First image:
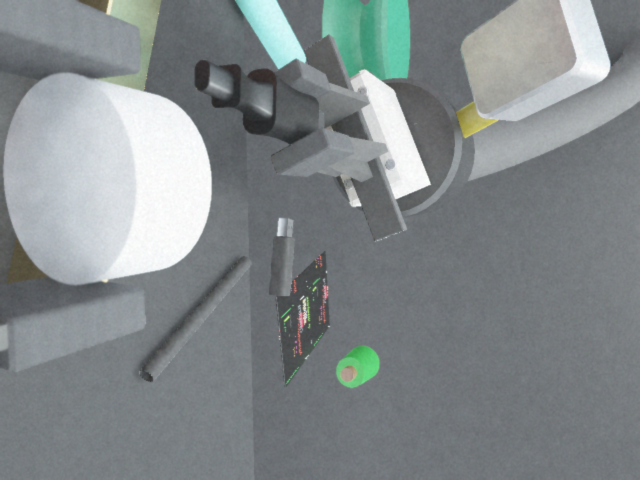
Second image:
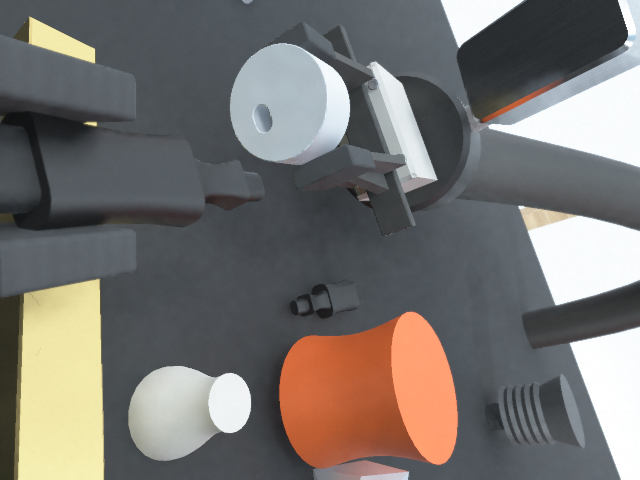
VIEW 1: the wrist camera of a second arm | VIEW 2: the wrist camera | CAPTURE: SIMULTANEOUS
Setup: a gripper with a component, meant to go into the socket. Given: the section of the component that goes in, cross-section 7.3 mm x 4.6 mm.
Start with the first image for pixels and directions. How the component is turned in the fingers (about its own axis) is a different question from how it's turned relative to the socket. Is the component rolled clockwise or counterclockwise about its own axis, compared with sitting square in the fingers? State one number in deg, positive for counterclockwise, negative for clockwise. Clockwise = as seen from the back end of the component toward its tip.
23.7
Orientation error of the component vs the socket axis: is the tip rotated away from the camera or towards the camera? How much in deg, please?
Towards, 2.3°
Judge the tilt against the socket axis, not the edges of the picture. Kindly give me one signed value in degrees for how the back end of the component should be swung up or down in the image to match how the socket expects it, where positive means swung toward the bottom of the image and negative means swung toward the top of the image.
-3.3°
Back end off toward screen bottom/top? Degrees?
Toward screen bottom, 3.3°
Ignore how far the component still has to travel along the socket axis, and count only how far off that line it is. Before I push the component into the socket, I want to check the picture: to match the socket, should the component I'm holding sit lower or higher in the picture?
lower
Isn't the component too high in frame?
Yes
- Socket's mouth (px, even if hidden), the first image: [123, 173]
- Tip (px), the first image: [202, 75]
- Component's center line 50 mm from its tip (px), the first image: [299, 120]
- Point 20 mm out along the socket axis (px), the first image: [194, 177]
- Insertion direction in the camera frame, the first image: [-0.45, 0.09, -0.89]
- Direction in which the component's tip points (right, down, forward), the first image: [-0.40, 0.04, -0.91]
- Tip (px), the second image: [256, 187]
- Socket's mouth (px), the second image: [262, 118]
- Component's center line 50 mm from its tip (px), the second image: [48, 172]
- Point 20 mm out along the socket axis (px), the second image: [218, 106]
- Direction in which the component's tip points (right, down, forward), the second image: [0.50, -0.06, 0.87]
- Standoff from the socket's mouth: 20 mm
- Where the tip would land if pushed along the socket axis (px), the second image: [294, 188]
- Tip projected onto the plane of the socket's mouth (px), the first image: [130, 49]
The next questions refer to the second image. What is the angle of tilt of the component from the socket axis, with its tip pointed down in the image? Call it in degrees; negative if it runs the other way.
0.9
